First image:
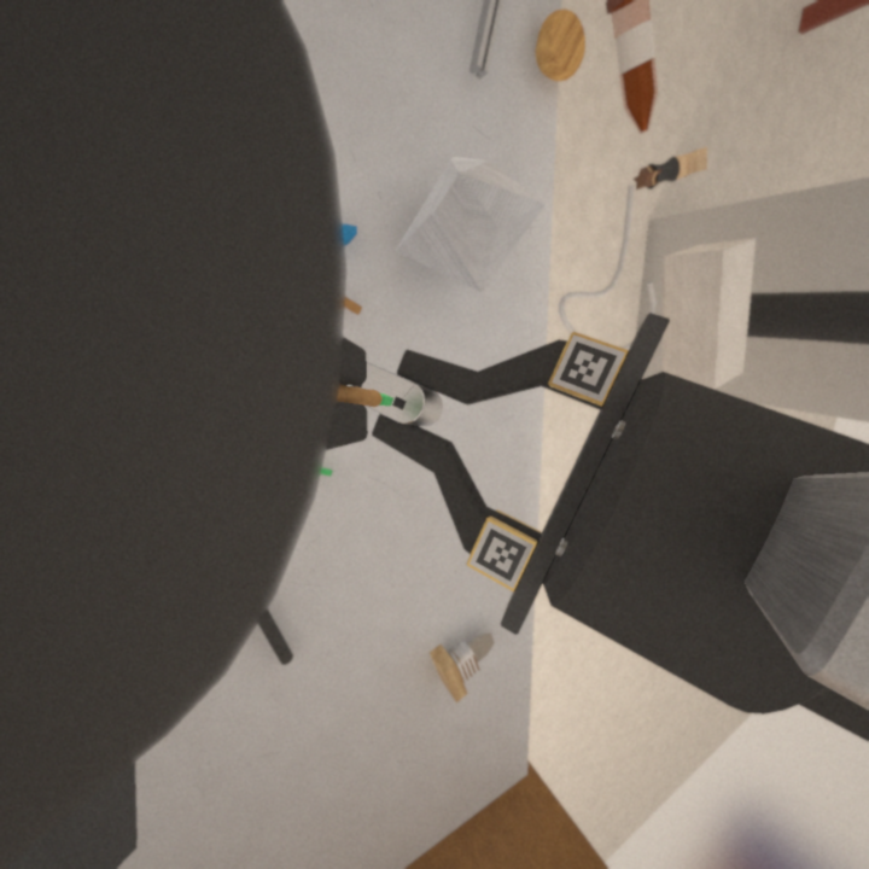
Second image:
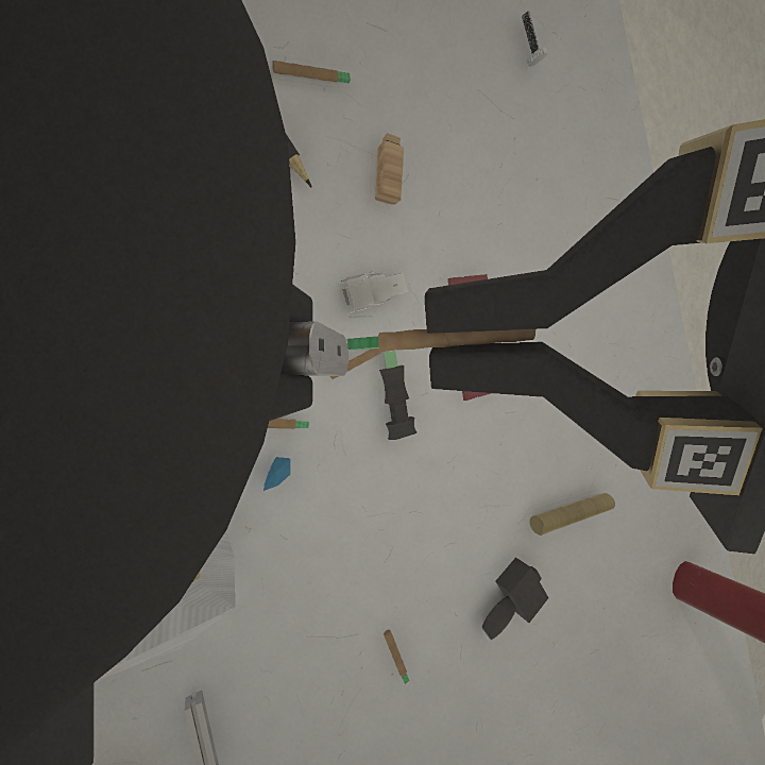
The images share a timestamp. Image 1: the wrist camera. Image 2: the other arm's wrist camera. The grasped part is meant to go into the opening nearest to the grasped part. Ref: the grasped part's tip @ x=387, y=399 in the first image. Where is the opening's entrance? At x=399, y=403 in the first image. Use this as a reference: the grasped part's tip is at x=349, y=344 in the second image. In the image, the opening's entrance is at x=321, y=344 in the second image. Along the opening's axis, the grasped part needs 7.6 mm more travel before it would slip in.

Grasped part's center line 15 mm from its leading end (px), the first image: x=360, y=396
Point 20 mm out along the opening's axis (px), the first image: x=365, y=394
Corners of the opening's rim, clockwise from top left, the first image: x=395, y=396, x=406, y=401, x=402, y=410, x=392, y=405
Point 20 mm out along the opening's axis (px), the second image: x=395, y=343
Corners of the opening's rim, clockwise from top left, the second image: x=318, y=337, x=323, y=339, x=323, y=351, x=318, y=350
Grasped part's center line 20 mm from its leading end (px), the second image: x=425, y=338
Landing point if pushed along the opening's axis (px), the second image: x=321, y=345
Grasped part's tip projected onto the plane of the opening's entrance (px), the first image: x=399, y=402

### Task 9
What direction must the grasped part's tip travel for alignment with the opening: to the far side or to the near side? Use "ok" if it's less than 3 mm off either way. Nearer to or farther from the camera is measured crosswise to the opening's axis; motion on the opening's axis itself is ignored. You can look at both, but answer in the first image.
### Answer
ok

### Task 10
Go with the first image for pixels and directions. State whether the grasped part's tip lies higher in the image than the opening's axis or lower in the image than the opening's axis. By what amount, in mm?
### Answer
0.1 mm higher

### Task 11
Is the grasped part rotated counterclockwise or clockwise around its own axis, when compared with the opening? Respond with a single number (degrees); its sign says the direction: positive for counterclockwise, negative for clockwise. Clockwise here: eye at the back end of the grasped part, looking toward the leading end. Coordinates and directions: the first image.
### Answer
2

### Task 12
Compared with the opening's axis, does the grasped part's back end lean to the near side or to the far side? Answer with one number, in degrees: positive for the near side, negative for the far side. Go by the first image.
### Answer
1

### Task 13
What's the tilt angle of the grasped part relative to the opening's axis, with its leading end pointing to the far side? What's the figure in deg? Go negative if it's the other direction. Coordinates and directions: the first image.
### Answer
1

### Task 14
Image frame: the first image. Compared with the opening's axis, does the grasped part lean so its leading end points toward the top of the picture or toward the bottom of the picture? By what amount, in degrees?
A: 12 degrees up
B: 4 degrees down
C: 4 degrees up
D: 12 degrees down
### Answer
C

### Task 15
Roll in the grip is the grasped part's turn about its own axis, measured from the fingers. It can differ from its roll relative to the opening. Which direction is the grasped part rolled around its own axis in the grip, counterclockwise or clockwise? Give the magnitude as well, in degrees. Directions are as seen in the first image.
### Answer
23 degrees clockwise
